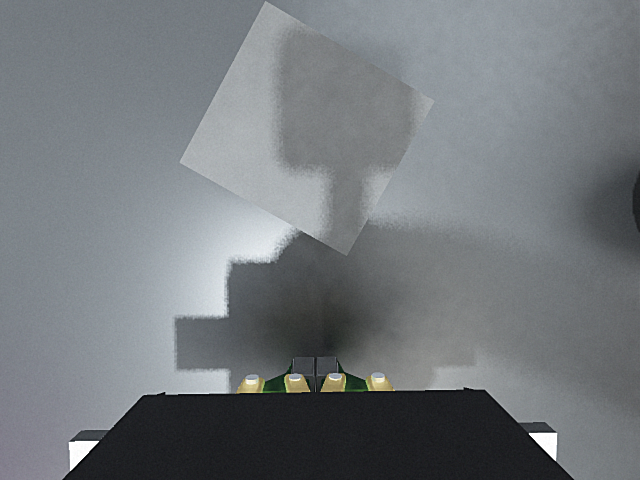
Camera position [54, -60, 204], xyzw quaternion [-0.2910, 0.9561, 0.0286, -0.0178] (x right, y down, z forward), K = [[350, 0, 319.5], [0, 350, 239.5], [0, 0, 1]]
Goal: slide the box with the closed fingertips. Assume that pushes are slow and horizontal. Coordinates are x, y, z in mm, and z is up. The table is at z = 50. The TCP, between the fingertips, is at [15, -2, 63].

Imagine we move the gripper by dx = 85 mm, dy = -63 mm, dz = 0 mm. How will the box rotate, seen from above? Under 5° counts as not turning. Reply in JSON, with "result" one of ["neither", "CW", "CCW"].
{"result": "CW"}

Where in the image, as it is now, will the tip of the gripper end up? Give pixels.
[224, 140]

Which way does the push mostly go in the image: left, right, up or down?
up

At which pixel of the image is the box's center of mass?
[307, 140]

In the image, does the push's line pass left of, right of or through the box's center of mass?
Left of it
